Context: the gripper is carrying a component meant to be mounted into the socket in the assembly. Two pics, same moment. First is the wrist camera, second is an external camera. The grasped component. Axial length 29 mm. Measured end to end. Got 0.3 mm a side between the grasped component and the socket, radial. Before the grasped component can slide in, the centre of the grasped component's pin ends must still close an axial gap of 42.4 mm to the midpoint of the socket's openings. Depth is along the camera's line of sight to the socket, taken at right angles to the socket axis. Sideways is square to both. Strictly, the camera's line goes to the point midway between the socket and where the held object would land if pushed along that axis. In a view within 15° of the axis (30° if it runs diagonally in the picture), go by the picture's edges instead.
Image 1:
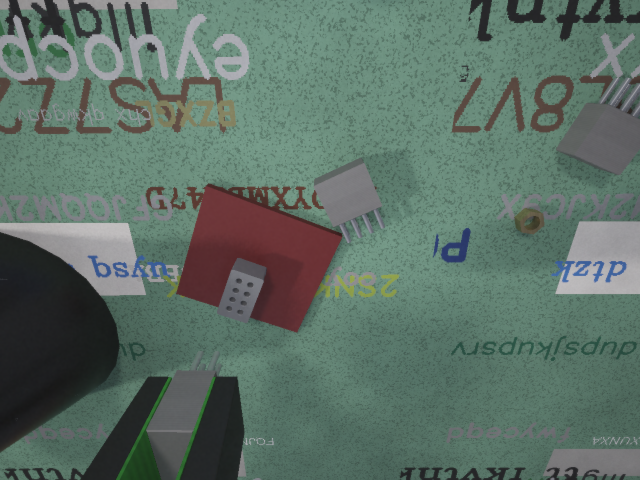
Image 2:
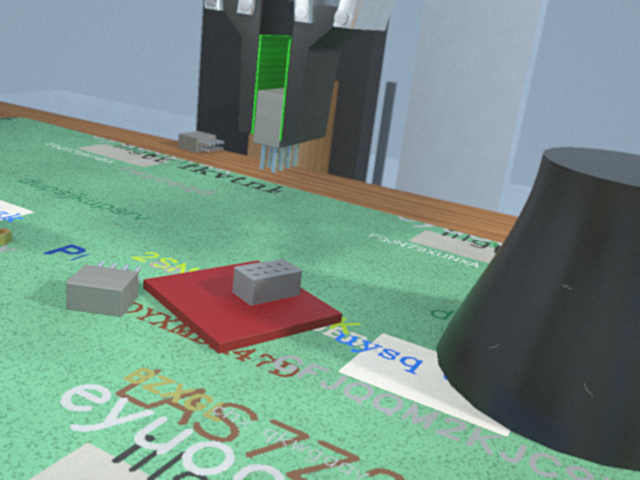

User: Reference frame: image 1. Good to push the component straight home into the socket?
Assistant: Not yet. Turn the component 22° clockwise, as seen from its tail end. Then push it straight in.
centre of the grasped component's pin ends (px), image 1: [212, 371]
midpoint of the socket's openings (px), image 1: [239, 297]
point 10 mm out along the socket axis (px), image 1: [234, 311]
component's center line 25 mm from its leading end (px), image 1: [182, 445]
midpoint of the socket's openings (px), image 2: [268, 268]
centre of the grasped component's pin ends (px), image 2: [278, 167]
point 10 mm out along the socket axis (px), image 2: [271, 245]
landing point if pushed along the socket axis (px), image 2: [268, 268]
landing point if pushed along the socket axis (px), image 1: [239, 297]
